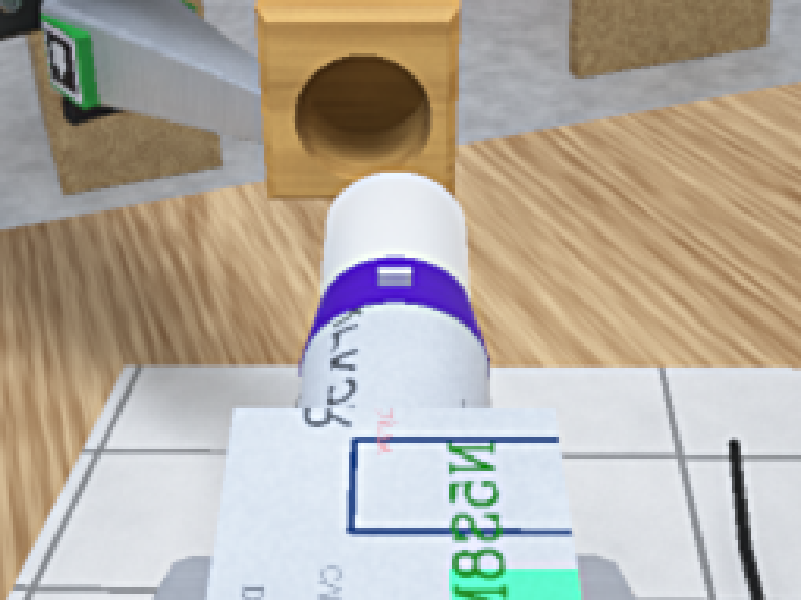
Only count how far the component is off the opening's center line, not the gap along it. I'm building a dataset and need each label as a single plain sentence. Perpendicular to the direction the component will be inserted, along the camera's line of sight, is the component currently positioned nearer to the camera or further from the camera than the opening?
It is positioned further from the camera.
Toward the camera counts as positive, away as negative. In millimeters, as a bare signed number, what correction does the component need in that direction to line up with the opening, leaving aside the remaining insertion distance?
10.9
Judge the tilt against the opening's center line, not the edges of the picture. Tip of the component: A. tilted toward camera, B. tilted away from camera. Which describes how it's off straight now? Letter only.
A
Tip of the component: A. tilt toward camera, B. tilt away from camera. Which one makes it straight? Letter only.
B
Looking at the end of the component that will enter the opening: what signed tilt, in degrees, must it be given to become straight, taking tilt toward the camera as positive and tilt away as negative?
-9°
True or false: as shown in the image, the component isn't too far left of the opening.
True
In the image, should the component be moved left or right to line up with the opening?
Left
